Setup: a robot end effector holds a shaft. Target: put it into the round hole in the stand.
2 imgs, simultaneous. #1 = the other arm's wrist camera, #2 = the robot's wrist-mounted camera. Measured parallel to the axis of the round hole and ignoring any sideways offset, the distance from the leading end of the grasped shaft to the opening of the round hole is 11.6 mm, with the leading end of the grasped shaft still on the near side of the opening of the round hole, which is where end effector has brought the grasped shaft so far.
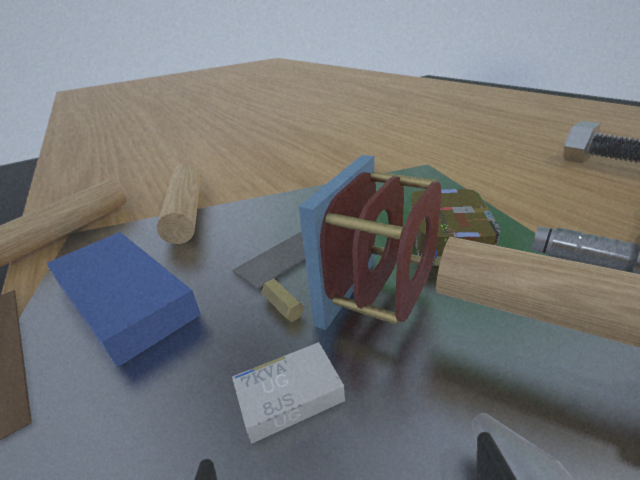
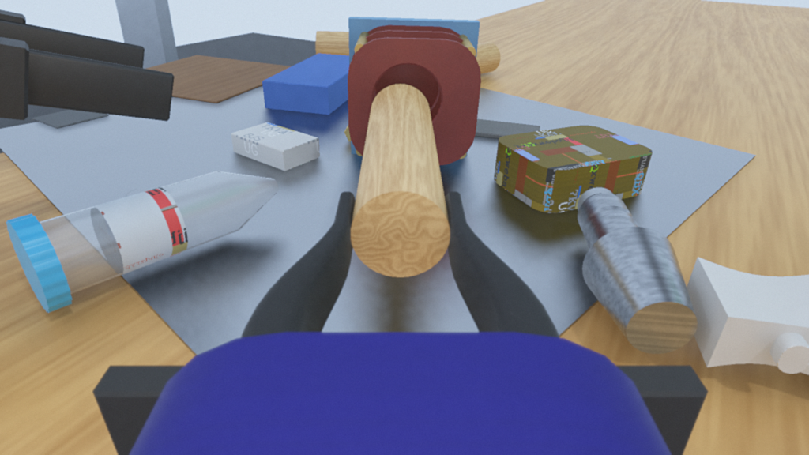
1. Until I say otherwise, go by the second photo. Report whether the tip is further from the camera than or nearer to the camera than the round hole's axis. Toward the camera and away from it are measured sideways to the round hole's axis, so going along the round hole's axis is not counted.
Further
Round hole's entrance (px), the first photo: (420, 250)
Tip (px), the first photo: (444, 264)
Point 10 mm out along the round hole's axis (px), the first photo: (443, 255)
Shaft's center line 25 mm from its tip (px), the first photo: (507, 279)
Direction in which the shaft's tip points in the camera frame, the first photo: [-0.86, -0.21, 0.46]
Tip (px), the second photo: (400, 113)
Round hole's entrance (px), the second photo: (407, 99)
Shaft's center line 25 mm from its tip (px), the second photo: (400, 132)
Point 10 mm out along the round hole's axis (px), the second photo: (407, 106)
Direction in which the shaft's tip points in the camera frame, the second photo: [0.00, -0.49, 0.87]
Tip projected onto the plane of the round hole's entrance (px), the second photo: (400, 105)
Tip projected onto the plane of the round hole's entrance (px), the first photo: (418, 258)

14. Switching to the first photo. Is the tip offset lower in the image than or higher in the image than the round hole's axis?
Lower

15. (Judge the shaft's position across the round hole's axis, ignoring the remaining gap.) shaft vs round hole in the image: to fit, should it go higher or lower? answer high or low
high
